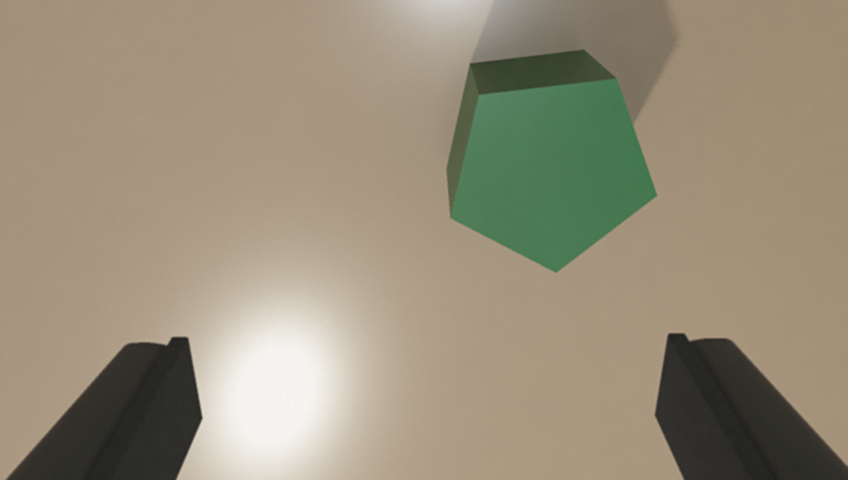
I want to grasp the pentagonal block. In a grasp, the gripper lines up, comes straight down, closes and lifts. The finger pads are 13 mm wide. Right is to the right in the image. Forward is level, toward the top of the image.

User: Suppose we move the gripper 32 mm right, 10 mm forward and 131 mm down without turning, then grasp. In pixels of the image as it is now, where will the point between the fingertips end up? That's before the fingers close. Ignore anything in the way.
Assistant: [536, 72]

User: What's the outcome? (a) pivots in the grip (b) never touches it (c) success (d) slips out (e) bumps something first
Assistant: c

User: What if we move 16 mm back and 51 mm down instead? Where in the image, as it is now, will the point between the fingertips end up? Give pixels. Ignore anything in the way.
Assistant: [426, 289]

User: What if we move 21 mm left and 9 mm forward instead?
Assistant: [252, 317]
